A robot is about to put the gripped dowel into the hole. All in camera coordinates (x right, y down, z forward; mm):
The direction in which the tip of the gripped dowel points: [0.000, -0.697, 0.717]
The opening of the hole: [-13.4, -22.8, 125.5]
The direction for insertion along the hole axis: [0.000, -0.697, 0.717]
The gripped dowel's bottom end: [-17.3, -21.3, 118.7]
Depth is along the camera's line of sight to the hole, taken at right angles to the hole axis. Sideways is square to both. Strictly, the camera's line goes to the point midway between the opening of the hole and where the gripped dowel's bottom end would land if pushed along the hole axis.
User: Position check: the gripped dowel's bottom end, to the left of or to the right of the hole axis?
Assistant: Left

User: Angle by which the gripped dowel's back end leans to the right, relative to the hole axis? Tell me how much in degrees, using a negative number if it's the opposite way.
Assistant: 0

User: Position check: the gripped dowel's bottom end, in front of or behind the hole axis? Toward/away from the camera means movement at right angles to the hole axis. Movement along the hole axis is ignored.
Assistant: In front
